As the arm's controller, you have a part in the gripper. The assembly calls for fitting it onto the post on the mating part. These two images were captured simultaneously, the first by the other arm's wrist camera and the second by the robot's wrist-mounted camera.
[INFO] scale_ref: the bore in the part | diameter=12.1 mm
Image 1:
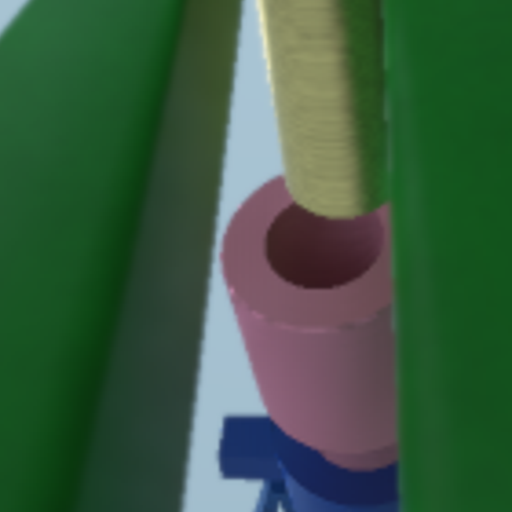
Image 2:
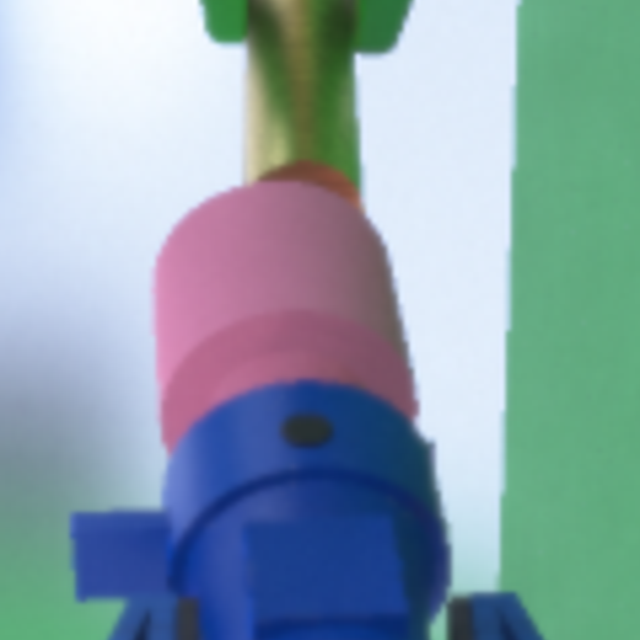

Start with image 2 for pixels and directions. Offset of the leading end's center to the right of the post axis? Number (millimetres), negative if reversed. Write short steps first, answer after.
Leading end at [272, 283], post at [303, 214]
Gap along the axis ≈ 10.5 mm
Pushed straight on, it lands at [271, 219]
Its miss has a component of 31.2 px to the left
Scale that way ≈ 10.87 px/mm
Offset = 31.2 / 10.87 = 2.9 mm
So: -2.9
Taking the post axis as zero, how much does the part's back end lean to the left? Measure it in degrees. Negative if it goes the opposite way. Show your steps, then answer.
Leading end at [272, 283]
30 mm back along its center line: [299, 493]
If it were straight, that would be at [273, 495]
The difference has a component of 26.4 px to the right
At about 12.69 px/mm, that's 26.4 / 12.69 = 2.1 mm
Its back end leans asin(2.1 / 30) = 4° that way, so its leading end points to the left
So: -4
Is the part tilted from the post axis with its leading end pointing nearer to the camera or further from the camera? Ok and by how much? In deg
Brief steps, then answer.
Leading end at [272, 283]
30 mm back along its center line: [299, 493]
If it were straight, that would be at [273, 495]
The difference has a component of 0.6 px nearer to the camera
At about 9.8 px/mm, that's 0.6 / 9.8 = 0.1 mm
Its back end leans asin(0.1 / 30) = 0° that way
So: 0°
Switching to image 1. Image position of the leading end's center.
[323, 239]
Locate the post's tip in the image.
[343, 170]
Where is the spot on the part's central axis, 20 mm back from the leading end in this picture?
[352, 361]
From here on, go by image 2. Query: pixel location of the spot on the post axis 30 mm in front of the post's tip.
[307, 410]
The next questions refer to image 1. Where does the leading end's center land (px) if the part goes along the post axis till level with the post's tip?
[314, 165]
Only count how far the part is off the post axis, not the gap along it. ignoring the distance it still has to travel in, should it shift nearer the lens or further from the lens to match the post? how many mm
nearer the lens, 1.0 mm
